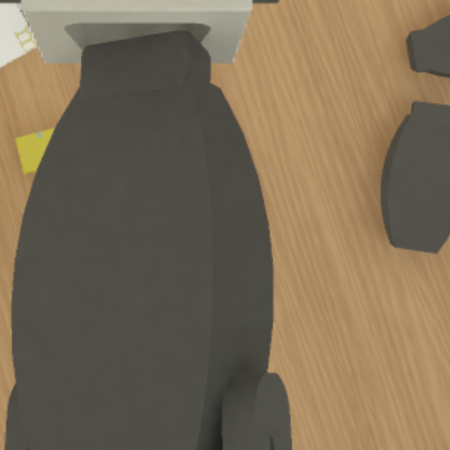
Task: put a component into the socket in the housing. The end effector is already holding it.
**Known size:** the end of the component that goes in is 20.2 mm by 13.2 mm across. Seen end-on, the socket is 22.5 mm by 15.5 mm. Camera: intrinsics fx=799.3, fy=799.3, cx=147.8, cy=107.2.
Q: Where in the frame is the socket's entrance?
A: (137, 39)
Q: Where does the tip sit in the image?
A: (152, 49)
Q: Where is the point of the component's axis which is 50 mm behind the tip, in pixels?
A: (139, 371)
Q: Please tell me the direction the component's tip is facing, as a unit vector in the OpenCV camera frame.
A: [0.04, -0.97, 0.24]
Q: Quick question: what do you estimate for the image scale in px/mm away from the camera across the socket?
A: 2.0
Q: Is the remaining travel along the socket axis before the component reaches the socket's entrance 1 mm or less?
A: yes
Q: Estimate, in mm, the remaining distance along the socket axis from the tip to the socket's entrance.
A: 0.6 mm
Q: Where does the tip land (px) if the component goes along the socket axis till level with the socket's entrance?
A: (152, 46)
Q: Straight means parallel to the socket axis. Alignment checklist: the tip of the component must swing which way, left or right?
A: left
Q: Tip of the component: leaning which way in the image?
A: Right
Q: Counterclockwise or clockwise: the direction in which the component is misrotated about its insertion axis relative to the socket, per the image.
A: counterclockwise
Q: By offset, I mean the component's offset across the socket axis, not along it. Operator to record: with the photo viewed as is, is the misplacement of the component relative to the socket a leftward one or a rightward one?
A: Rightward
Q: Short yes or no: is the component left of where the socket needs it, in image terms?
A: No
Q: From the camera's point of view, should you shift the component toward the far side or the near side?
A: The near side
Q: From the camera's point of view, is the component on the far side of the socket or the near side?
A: The far side
